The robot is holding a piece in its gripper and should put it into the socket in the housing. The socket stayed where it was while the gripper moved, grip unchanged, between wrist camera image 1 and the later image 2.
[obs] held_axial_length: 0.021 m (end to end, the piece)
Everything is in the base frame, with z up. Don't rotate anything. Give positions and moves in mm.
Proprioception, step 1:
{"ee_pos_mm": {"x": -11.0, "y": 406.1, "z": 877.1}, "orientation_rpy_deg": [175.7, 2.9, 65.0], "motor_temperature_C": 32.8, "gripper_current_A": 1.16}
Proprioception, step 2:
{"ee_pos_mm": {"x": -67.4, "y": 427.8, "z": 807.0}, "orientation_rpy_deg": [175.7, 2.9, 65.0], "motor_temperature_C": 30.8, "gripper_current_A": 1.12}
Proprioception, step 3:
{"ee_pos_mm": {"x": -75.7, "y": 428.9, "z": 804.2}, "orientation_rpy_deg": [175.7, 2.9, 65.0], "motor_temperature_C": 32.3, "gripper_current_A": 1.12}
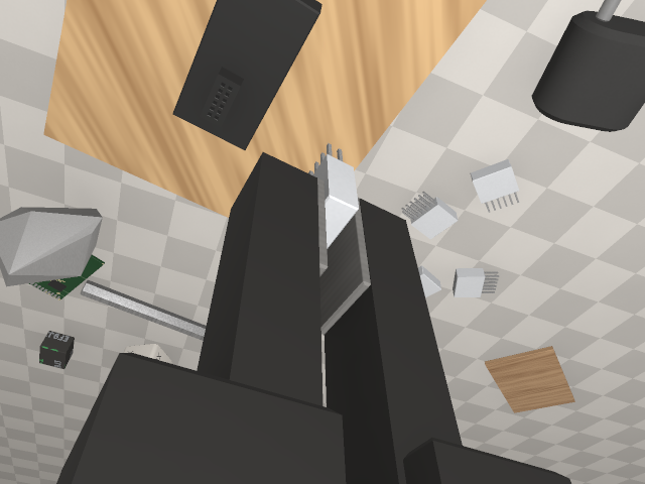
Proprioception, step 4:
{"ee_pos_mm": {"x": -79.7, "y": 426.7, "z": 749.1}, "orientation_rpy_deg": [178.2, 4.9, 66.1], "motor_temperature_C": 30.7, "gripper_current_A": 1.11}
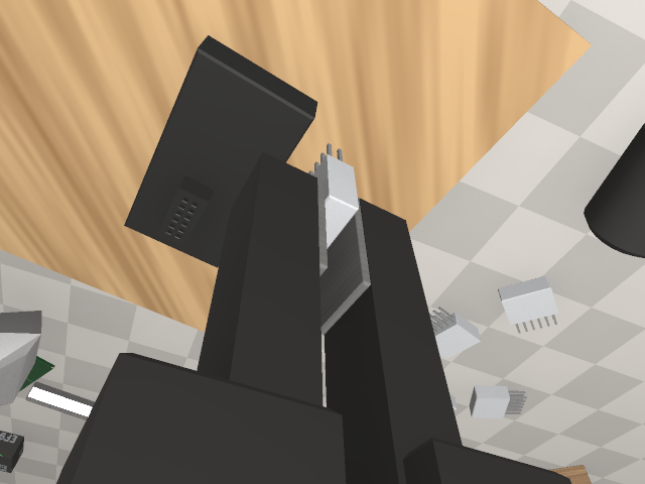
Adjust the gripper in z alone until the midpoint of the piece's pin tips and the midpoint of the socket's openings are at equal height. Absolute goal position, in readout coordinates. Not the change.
{"x": -79.7, "y": 426.7, "z": 741.2}
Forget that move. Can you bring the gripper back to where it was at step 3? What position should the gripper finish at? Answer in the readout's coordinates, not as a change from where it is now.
{"x": -75.7, "y": 428.9, "z": 804.2}
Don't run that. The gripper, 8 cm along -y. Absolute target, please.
{"x": -79.7, "y": 346.7, "z": 749.1}
